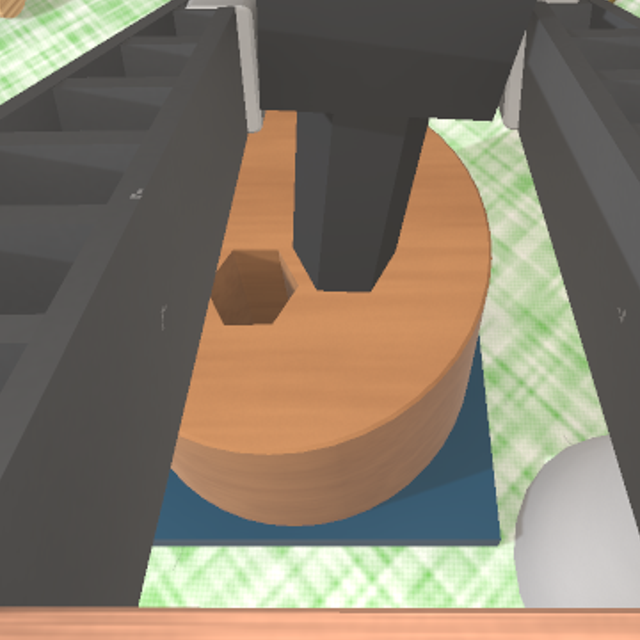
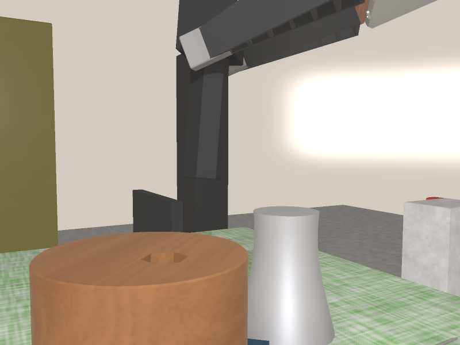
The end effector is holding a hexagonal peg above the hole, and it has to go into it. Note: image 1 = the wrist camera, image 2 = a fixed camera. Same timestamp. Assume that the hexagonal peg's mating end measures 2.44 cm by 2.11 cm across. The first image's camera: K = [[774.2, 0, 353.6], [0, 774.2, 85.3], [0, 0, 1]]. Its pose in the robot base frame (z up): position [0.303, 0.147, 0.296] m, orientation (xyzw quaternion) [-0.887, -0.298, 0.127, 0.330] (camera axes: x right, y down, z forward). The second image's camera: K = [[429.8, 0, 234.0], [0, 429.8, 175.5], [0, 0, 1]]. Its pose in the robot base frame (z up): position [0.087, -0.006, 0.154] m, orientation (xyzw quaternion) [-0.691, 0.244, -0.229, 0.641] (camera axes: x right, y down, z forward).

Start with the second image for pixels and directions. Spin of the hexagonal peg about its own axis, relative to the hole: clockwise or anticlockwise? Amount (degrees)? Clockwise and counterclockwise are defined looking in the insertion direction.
0°
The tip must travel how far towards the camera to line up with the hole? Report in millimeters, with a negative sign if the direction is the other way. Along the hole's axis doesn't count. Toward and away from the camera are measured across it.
22.4
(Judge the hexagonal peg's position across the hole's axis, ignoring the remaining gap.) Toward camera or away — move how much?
22.4 mm toward the camera.
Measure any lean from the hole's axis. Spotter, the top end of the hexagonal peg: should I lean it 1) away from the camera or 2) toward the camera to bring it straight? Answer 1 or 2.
2
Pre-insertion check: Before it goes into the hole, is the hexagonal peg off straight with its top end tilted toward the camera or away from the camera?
Its top end is tilted 5° away from the camera.
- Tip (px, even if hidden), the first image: (344, 250)
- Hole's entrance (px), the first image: (251, 286)
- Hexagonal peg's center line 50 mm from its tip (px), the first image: (361, 127)
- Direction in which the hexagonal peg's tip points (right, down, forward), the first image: [-0.08, 0.62, 0.78]
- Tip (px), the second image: (202, 178)
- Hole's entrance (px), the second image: (164, 257)
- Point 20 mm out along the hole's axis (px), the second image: (164, 223)
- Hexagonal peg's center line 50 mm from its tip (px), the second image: (207, 99)
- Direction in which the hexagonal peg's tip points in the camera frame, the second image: [-0.07, 1.00, -0.02]
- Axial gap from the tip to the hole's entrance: 43.9 mm
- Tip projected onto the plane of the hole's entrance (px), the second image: (202, 247)
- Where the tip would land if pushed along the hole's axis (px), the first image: (350, 329)
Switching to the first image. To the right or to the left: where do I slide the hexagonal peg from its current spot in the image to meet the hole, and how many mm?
To the left, 25.2 mm
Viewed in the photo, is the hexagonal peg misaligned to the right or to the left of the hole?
Right
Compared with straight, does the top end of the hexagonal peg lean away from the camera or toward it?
toward
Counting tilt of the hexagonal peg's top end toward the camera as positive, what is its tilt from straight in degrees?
4°
